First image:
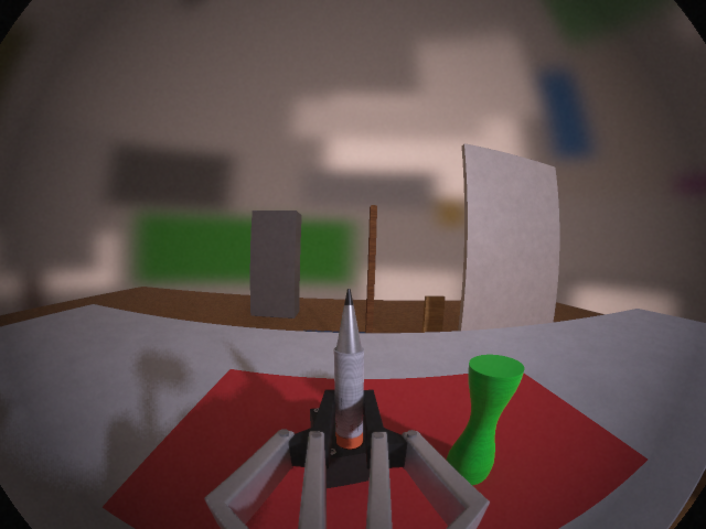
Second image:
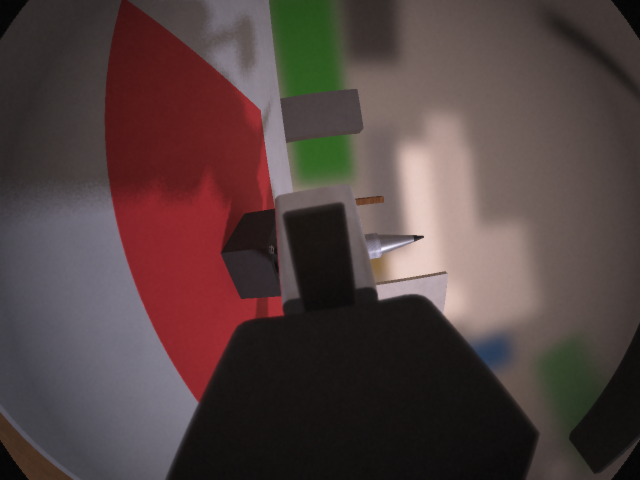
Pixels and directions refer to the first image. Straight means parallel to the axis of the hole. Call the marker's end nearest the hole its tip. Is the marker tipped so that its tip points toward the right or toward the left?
Its tip points toward the right.

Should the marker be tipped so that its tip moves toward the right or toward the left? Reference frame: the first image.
Its tip should move toward the left.

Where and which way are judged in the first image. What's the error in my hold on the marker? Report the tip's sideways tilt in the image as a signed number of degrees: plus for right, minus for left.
2°

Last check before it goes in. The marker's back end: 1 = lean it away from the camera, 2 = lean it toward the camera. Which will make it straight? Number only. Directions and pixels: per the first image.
2

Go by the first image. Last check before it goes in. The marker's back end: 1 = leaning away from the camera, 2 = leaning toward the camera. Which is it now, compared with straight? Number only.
1

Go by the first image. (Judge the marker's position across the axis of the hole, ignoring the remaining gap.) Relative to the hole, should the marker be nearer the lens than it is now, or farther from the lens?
Farther

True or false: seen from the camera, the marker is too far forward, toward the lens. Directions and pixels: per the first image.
True

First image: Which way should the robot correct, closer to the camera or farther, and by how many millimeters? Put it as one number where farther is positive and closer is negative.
+5.0 mm
